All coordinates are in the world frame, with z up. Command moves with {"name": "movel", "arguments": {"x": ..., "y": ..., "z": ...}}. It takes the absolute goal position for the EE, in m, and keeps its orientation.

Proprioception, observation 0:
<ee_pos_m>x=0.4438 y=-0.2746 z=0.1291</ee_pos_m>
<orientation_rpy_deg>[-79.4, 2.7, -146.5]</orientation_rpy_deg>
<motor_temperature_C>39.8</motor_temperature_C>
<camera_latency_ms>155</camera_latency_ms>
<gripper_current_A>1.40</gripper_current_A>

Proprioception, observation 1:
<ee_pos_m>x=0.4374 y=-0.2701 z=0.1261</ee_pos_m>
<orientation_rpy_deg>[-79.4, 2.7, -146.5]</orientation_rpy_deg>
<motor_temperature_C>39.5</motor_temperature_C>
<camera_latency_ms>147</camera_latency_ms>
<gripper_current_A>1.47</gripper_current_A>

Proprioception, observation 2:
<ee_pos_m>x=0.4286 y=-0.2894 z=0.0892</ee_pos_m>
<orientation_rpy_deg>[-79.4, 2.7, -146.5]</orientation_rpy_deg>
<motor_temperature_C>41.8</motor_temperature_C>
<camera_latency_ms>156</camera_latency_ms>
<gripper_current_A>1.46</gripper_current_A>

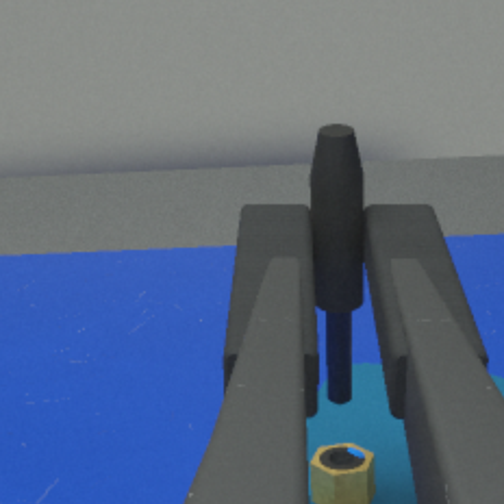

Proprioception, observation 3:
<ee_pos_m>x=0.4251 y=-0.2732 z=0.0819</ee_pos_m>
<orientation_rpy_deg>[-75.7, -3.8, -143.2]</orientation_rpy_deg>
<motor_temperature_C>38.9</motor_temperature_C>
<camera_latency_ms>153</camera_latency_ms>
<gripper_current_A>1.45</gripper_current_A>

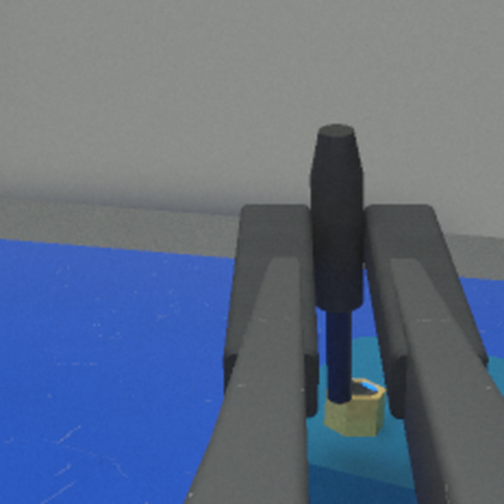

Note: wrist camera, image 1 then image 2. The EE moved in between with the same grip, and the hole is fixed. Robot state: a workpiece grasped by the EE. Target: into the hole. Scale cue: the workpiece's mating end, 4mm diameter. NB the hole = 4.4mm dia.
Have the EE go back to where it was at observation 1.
{"name": "movel", "arguments": {"x": 0.4374, "y": -0.2701, "z": 0.1261}}
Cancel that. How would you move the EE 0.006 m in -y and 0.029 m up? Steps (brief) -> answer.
Now at x=0.4251 y=-0.2732 z=0.0819
Move by x=0.0000 y=-0.0060 z=0.0290
x: 0.4251 + 0.0000 = 0.4251
y: -0.2732 - 0.0060 = -0.2792
z: 0.0819 + 0.0290 = 0.1109
=> {"name": "movel", "arguments": {"x": 0.4251, "y": -0.2792, "z": 0.1109}}
